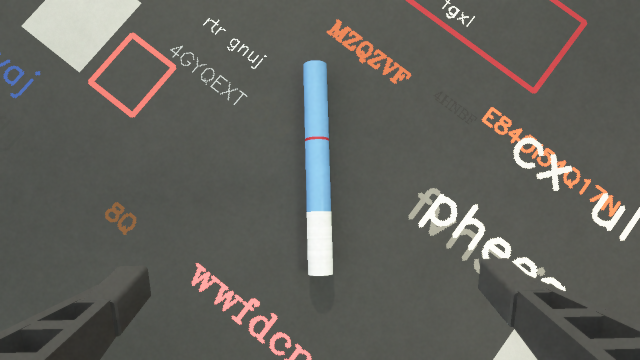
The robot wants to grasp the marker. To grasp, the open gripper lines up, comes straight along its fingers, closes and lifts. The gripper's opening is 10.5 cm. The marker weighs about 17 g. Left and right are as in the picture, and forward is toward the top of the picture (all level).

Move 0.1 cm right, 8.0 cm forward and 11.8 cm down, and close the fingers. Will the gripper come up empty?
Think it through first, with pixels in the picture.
Open fingertips: (236, 127) and (397, 125)
Their height above the table: 1.5 cm
Way in: clear.
The fingers overlap it by 0.2 cm from their tips.
They meet a corner or a slope.
That's too steep for friction to hold.
Answer: Yes
